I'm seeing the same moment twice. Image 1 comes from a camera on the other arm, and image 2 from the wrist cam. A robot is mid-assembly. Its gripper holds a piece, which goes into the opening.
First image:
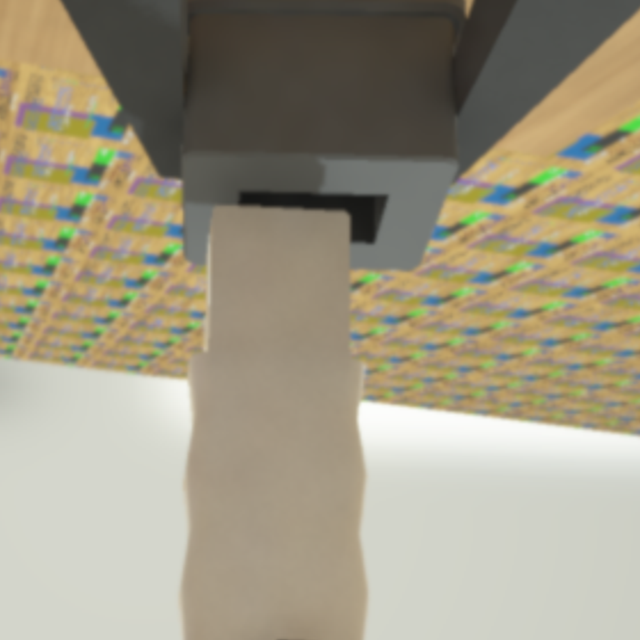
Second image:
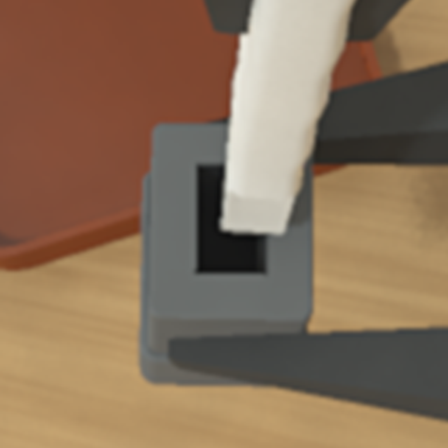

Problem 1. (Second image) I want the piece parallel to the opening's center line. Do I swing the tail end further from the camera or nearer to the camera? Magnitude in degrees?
1° further

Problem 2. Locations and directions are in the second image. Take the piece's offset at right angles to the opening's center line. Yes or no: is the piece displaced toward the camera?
No

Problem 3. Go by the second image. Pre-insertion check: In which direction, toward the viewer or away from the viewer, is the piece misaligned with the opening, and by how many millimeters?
Away from the viewer, 4.6 mm

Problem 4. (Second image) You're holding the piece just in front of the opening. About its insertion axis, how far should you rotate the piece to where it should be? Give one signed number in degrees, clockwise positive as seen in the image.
-4°

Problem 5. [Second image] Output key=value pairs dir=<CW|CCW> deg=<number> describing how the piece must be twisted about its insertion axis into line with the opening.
dir=CCW deg=4
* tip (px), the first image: [276, 228]
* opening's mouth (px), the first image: [309, 218]
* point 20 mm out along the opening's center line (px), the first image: [306, 370]
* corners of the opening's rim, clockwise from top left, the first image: [238, 190], [389, 194], [374, 244], [235, 239]
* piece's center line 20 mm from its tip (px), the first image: [274, 386]
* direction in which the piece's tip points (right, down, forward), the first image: [0.05, -0.94, 0.33]
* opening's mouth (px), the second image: [231, 218]
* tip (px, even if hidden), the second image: [255, 183]
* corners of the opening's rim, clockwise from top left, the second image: [196, 163], [267, 164], [268, 275], [195, 274]
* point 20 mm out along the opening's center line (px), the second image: [241, 163]
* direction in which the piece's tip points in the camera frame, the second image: [0.04, 0.20, 0.98]
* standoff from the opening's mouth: 0.36 cm
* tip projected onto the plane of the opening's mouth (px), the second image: [253, 192]
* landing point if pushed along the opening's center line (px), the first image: [276, 202]
